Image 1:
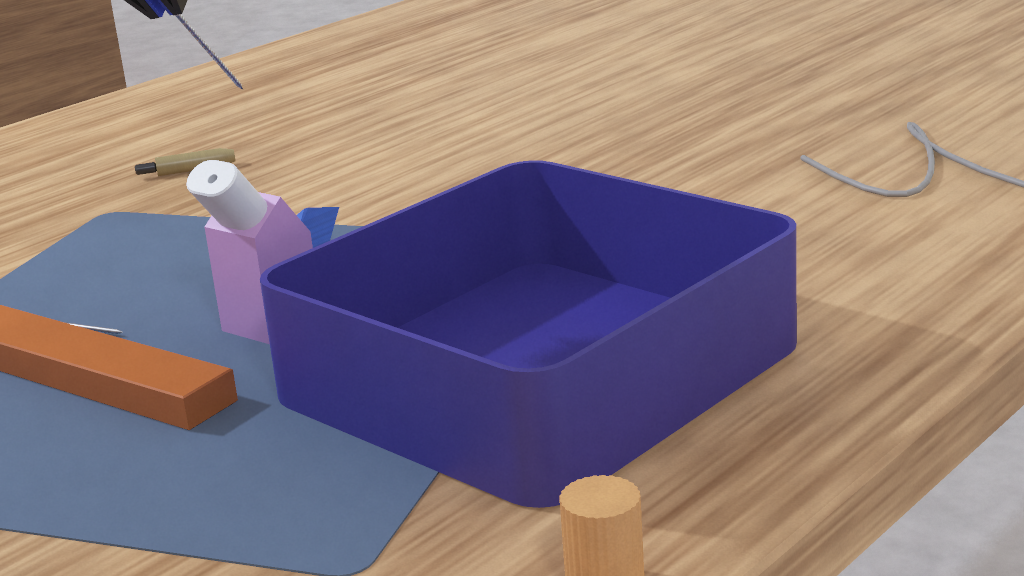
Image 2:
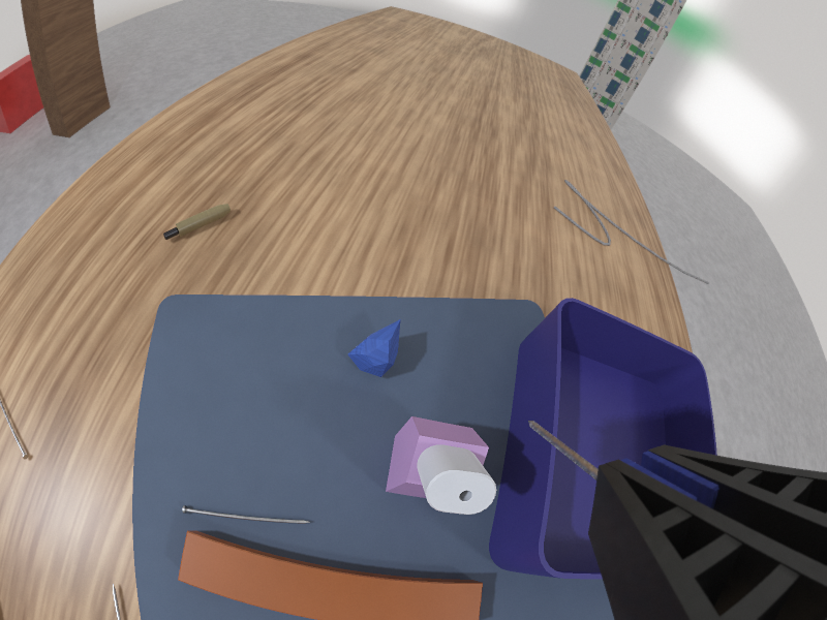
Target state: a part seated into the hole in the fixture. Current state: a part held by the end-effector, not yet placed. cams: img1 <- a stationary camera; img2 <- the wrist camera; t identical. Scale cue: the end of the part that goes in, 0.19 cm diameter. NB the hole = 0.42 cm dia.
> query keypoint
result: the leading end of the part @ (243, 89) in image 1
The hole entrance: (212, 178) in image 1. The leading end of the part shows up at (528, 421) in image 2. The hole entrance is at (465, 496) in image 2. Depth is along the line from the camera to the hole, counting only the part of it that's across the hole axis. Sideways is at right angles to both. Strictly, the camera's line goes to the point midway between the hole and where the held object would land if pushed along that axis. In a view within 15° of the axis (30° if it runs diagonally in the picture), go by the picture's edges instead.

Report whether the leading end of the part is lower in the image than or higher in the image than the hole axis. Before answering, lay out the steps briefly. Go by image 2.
Leading end at (528, 421), hole at (465, 496)
Gap along the axis ≈ 14.9 mm
Pushed straight in, it lands at (508, 406)
Its miss has a component of 86.0 px toward the top of the picture
Scale that way ≈ 2.88 px/mm
Offset = 86.0 / 2.88 = 29.9 mm
=> higher
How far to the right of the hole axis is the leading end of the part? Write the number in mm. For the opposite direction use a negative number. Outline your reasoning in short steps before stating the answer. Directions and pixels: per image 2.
Leading end at (528, 421), hole at (465, 496)
Gap along the axis ≈ 14.9 mm
Pushed straight in, it lands at (508, 406)
Its miss has a component of 38.0 px to the right
Scale that way ≈ 3.05 px/mm
Offset = 38.0 / 3.05 = 12.5 mm
=> 12.5
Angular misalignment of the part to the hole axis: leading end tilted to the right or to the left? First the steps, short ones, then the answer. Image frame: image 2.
Leading end at (528, 421)
30 mm back along its center line: (583, 464)
If it were straight, that would be at (589, 463)
The difference has a component of 5.7 px to the left
At about 4.2 px/mm, that's 5.7 / 4.2 = 1.4 mm
Its rear end leans asin(1.4 / 30) = 3° that way, so its leading end points to the right
=> right
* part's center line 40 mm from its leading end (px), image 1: (180, 18)
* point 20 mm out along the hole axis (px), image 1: (183, 146)
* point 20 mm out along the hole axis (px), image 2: (483, 530)
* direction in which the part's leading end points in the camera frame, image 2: [-0.07, -0.01, 1.00]
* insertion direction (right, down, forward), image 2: [-0.12, -0.01, 0.99]
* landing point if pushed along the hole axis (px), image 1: (263, 114)
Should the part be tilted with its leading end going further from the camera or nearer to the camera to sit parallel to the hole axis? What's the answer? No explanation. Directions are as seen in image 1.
further
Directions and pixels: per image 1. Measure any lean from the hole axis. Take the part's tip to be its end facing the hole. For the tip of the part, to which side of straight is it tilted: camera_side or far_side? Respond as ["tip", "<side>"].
["tip", "camera_side"]
